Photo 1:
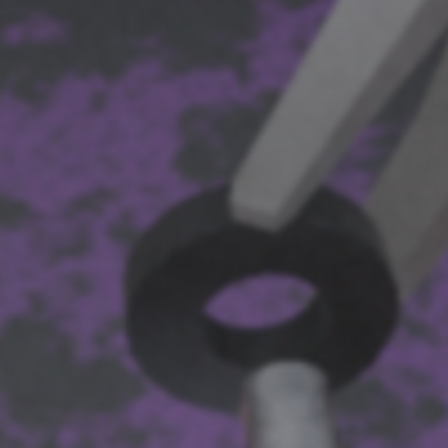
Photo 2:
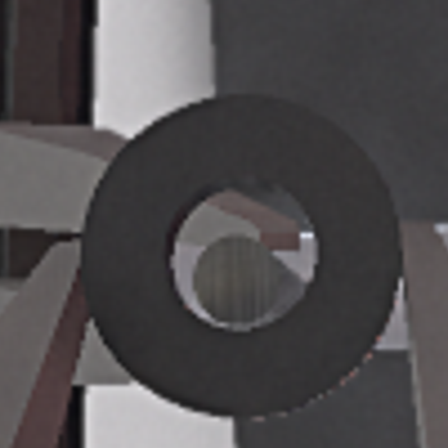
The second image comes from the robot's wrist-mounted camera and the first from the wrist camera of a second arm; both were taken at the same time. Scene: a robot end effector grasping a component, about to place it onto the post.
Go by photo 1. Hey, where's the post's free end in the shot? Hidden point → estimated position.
(284, 392)

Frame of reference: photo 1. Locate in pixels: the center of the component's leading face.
(264, 323)

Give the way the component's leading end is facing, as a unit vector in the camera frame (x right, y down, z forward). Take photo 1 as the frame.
[0.17, 0.70, -0.70]

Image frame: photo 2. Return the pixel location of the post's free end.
(236, 279)

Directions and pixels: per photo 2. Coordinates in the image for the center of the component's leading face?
(245, 259)

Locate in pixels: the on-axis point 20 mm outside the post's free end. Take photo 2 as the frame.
(204, 259)

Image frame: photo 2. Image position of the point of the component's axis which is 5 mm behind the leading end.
(241, 253)

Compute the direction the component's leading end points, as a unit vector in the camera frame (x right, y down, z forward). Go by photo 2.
[0.07, 0.25, 0.97]

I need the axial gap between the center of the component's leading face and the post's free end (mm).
12.1 mm

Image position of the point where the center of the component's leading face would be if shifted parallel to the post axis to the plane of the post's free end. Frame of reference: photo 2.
(262, 272)

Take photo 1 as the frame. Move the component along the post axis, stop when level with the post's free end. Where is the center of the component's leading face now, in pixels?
(279, 410)

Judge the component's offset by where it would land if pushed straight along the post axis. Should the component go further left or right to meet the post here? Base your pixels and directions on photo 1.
right

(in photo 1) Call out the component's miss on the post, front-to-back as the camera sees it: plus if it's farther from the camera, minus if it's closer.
+2.7 mm

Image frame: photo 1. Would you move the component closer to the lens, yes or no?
Yes

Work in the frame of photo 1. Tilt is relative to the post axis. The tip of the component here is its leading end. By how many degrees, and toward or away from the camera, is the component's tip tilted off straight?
3 degrees, toward the camera.

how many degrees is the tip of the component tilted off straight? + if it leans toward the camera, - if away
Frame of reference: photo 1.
+3°

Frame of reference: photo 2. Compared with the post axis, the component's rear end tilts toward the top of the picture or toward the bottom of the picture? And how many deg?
0°

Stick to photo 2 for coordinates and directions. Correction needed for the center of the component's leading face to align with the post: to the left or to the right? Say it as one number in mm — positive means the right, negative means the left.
-2.7

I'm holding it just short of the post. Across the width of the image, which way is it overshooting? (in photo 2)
To the right.
